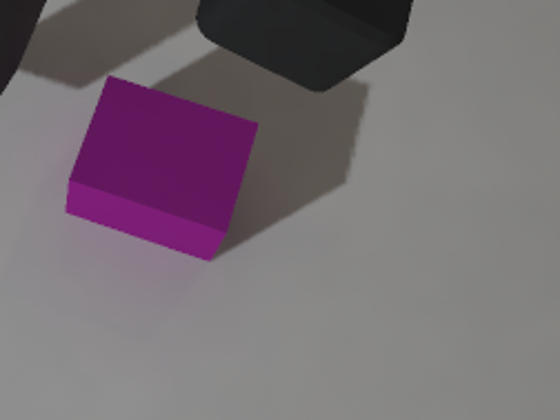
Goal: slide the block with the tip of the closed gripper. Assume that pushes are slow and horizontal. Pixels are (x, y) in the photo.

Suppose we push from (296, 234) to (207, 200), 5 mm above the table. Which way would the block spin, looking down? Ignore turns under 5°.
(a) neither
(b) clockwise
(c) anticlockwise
a
